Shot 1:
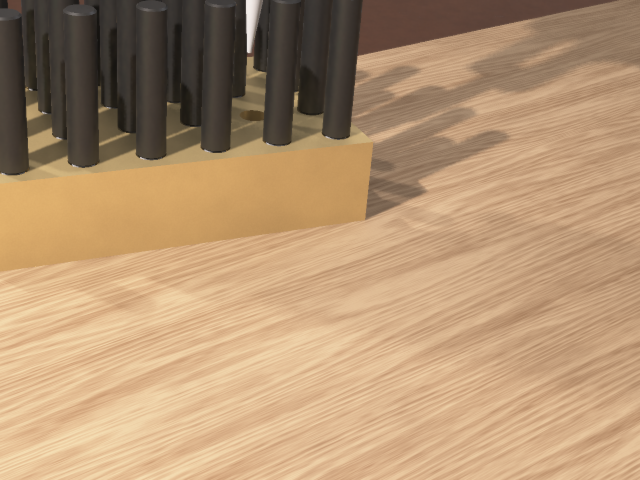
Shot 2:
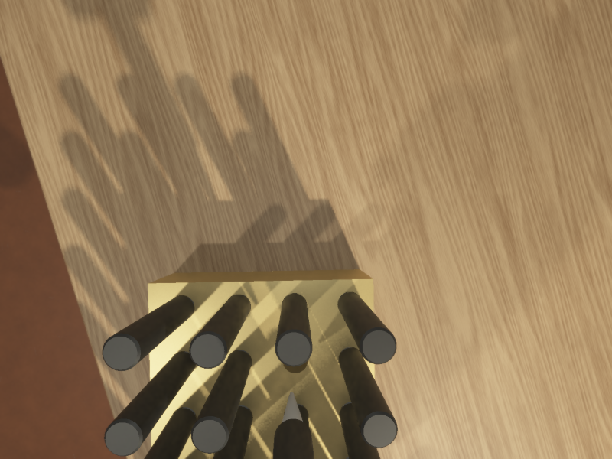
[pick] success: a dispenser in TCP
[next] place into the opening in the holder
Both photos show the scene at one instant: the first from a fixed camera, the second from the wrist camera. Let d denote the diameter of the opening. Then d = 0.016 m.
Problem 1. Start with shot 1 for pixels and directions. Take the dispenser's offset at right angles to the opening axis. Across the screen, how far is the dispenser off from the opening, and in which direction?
4.2 mm to the left

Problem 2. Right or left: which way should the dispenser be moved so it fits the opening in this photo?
right

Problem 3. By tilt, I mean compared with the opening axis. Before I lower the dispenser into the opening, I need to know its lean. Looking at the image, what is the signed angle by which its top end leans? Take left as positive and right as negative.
-2.6°

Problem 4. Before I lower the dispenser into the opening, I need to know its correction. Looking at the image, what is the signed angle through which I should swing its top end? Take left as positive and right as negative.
2.6°

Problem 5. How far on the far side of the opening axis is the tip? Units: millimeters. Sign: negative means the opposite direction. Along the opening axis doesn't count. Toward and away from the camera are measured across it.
0.4

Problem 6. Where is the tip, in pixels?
(249, 52)

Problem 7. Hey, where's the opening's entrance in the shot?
(253, 115)

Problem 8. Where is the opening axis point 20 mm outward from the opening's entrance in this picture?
(255, 82)

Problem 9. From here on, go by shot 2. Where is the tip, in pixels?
(291, 394)

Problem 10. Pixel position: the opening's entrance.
(295, 360)

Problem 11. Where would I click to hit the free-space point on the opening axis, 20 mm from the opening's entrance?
(295, 373)

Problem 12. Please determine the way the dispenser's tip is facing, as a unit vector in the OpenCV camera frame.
[-0.05, 0.02, 1.00]

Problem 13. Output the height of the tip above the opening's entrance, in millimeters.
37.3 mm

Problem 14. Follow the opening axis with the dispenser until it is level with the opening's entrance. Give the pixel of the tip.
(292, 366)

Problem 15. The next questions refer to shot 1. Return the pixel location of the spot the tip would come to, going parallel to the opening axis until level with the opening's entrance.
(246, 114)
